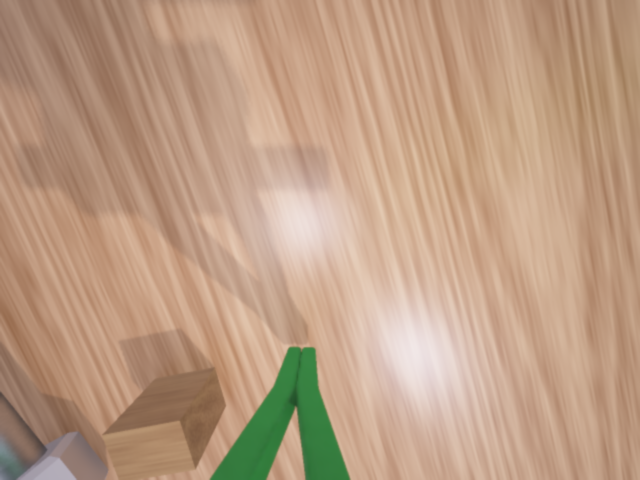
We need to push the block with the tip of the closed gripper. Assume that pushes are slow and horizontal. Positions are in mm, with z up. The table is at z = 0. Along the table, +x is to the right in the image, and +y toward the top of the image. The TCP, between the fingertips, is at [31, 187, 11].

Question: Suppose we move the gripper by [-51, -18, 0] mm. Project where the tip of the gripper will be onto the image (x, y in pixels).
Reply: [191, 393]

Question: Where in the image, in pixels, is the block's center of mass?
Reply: [172, 418]

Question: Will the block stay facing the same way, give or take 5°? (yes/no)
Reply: no
